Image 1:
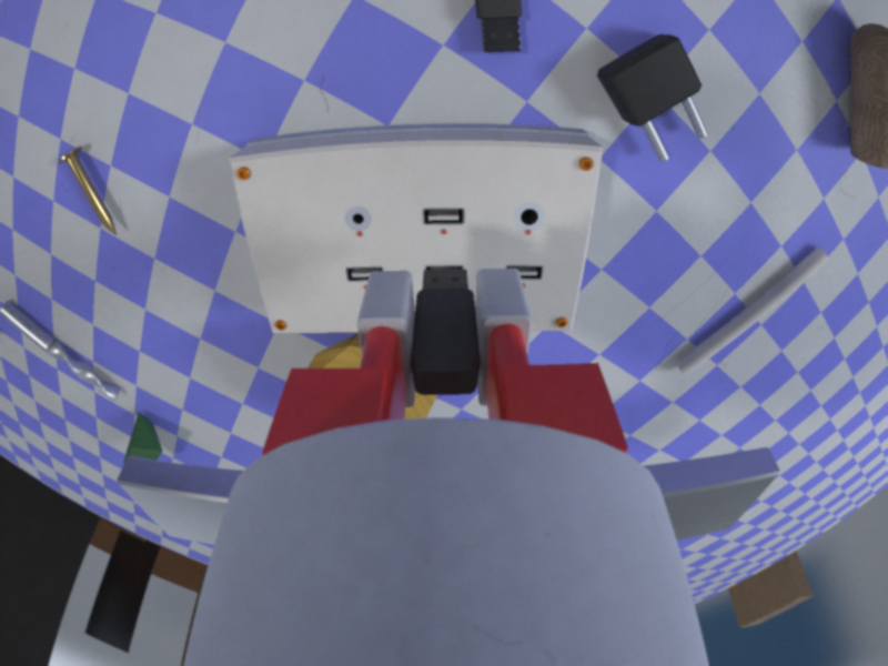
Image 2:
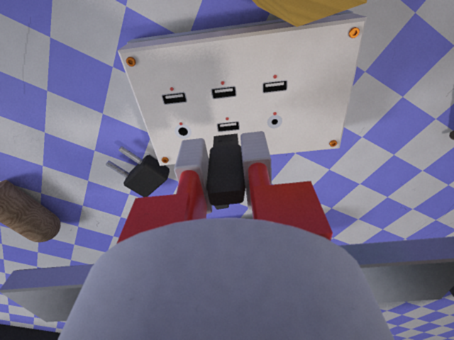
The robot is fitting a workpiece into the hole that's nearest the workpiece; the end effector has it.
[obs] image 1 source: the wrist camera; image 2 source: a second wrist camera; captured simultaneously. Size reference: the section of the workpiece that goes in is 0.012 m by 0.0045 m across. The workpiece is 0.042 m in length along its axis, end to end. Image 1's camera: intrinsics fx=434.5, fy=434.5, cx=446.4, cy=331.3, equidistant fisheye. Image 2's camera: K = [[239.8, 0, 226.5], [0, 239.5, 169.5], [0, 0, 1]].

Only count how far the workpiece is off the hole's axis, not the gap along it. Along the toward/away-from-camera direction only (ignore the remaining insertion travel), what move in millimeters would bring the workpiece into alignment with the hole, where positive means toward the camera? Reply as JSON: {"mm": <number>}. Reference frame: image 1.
{"mm": 7.2}
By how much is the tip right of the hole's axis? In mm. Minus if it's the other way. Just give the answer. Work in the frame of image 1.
0.6
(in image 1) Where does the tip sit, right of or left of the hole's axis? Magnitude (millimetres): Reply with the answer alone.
0.6 mm right
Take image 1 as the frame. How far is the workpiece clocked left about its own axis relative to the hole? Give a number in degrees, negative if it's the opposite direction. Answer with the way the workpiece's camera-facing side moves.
1
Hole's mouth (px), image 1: (443, 216)
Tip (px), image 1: (445, 275)
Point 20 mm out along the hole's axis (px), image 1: (443, 244)
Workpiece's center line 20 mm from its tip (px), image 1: (445, 318)
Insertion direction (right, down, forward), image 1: [0.00, -0.62, 0.78]
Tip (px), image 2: (226, 138)
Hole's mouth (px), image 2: (228, 126)
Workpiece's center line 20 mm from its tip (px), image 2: (226, 162)
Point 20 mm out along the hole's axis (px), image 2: (228, 144)
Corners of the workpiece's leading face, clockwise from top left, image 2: (213, 135), (237, 132), (238, 140), (214, 143)
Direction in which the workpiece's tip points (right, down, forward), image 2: [0.00, -0.62, 0.78]
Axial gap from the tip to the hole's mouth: 25.1 mm
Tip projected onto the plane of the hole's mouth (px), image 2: (226, 115)
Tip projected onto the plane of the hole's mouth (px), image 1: (445, 236)
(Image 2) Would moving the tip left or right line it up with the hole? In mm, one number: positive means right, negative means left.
1.2
